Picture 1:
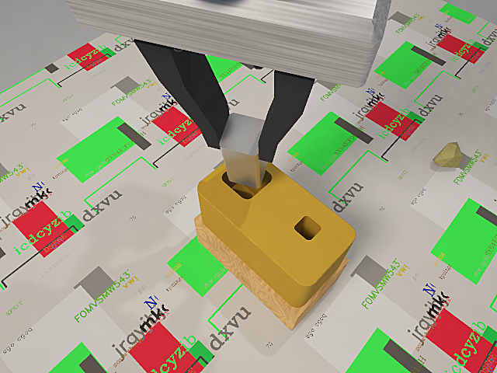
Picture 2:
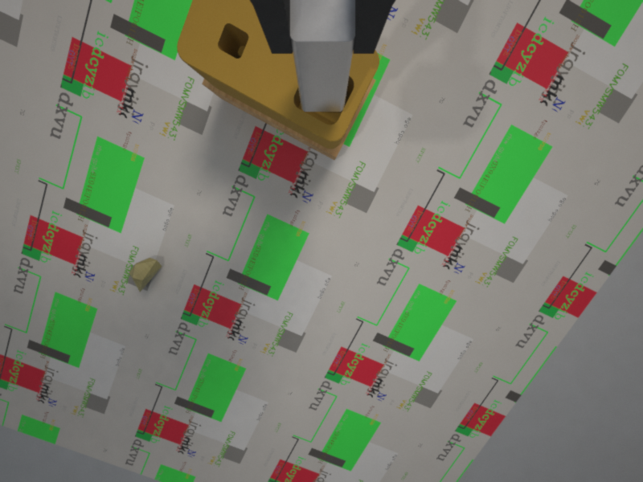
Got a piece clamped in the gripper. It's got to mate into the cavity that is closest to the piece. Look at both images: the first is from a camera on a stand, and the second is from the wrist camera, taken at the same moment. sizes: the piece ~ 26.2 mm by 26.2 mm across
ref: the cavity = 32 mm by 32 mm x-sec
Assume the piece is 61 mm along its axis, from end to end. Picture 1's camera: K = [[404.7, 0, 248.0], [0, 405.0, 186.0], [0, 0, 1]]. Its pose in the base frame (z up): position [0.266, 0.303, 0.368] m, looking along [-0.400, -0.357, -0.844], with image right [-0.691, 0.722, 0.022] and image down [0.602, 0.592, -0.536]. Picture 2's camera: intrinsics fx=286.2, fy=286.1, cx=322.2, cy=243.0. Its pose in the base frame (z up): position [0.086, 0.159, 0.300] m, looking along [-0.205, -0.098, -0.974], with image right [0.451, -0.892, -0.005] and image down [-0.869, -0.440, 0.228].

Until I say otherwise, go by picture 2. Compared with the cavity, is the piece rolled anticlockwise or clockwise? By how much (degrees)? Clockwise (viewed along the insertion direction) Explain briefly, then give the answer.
Across its lower end, its midline runs from [301, 90] to [344, 90]
Matched to the cavity, that would run from [303, 80] to [341, 100]
So it's rolled about 28° anticlockwise
So: anticlockwise, 28°
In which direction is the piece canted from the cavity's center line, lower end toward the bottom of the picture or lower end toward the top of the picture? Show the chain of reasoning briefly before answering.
Lower end at [322, 90]
50 mm back along its center line: [322, 29]
If it were straight, that would be at [322, 57]
The difference has a component of 29.4 px toward the top of the picture
At about 2.58 px/mm, that's 29.4 / 2.58 = 11.4 mm
Its tail end leans asin(11.4 / 50) = 13° that way, so its lower end points toward the bottom of the picture
So: down
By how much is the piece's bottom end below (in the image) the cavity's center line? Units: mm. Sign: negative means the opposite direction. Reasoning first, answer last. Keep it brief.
Lower end at [322, 90], cavity at [323, 92]
Gap along the axis ≈ 9.3 mm
Pushed straight in, it lands at [322, 94]
Its miss has a component of 2.1 px toward the bottom of the picture
Scale that way ≈ 1.7 px/mm
Offset = 2.1 / 1.7 = 1.2 mm
So: 1.2
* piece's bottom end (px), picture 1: [248, 169]
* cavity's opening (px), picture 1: [246, 177]
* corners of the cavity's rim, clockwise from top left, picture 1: [218, 177], [246, 154], [275, 177], [247, 202]
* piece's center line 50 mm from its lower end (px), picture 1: [244, 141]
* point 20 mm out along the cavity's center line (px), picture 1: [247, 162]
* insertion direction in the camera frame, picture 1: [-0.02, 0.54, 0.84]
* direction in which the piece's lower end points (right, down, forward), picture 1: [0.05, 0.34, 0.94]
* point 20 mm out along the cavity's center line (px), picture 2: [323, 82]
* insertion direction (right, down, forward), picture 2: [0.00, -0.23, 0.97]
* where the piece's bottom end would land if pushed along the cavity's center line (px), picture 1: [248, 176]
